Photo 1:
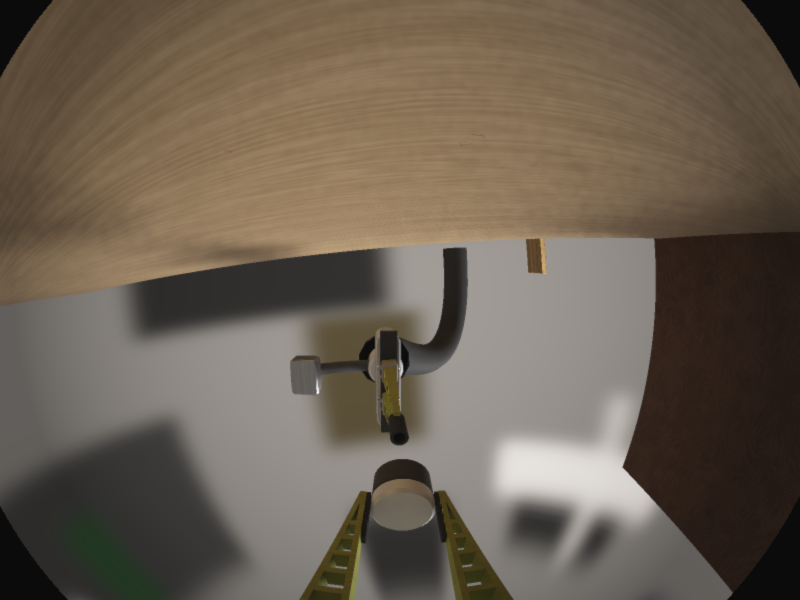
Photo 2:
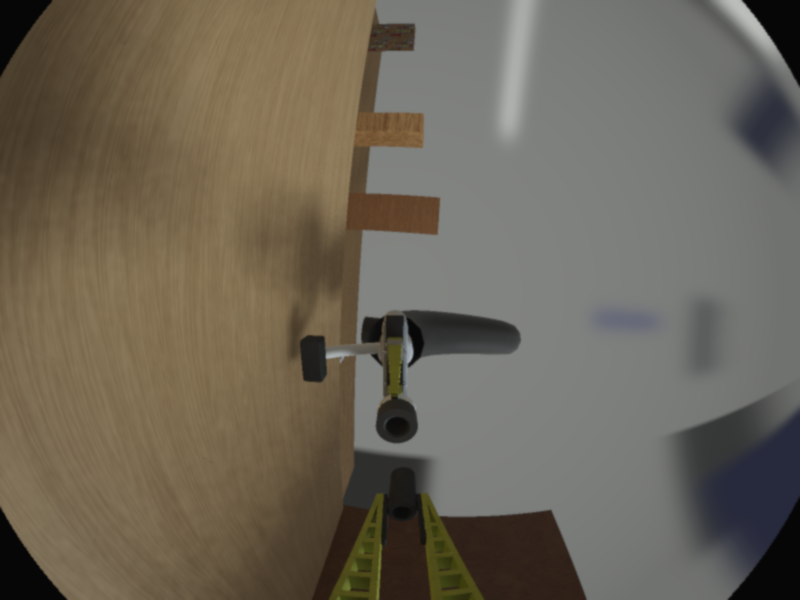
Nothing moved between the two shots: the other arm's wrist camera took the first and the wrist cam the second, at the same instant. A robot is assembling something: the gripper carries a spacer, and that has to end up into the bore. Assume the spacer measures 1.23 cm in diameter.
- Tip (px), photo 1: (399, 438)
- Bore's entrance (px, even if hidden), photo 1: (402, 480)
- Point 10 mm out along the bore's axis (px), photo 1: (401, 469)
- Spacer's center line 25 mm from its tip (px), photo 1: (396, 420)
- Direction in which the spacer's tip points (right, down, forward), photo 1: [0.08, 0.04, -1.00]
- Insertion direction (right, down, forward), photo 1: [0.00, 0.00, -1.00]
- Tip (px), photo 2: (403, 476)
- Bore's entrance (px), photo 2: (396, 426)
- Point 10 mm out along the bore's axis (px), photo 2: (396, 435)
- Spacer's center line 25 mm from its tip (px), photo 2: (402, 509)
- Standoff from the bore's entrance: 50.0 mm
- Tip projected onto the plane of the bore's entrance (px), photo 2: (401, 425)
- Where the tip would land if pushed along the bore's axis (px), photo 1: (400, 484)

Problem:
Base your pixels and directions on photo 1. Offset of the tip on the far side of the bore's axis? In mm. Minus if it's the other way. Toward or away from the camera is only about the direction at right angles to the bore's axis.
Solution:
3.0

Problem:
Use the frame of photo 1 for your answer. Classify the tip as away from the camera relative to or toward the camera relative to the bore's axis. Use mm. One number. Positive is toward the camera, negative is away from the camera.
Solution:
-3.0

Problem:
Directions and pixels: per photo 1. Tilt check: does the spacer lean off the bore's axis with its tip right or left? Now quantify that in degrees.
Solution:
Right, 4°

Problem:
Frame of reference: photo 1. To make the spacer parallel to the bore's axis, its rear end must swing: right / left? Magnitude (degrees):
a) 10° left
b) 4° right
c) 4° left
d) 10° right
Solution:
b
